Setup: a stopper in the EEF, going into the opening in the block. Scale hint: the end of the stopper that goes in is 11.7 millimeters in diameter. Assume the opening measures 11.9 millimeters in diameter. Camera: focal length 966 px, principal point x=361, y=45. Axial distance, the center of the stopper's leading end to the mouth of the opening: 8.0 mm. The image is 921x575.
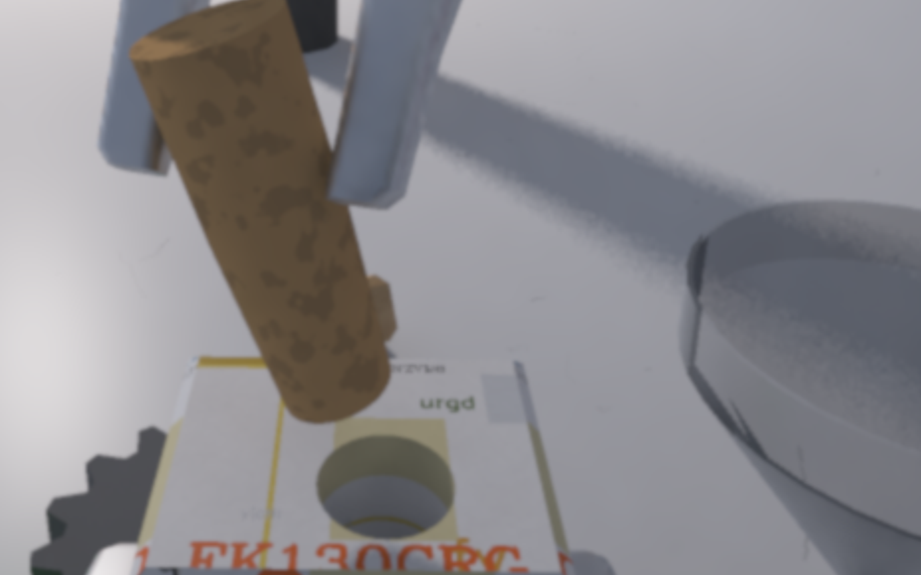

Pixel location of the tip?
x=337, y=383
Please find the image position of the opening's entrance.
x=385, y=483
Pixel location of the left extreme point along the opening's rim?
x=316, y=482
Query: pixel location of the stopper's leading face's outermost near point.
x=335, y=421
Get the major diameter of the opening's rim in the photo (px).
139 px
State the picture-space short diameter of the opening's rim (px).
104 px
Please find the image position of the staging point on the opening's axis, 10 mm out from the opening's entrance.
x=388, y=386
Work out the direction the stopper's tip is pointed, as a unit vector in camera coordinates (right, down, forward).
[0.29, 0.91, 0.30]
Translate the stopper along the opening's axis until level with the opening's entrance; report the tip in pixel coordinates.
x=337, y=459
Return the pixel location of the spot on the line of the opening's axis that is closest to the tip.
x=387, y=406
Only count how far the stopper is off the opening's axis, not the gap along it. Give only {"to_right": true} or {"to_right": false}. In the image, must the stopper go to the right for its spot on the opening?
{"to_right": true}
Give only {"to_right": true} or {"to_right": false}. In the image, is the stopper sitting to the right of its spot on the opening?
{"to_right": false}
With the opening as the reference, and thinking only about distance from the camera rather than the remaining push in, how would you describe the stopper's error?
Further from the camera than the target
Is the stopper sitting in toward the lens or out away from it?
out
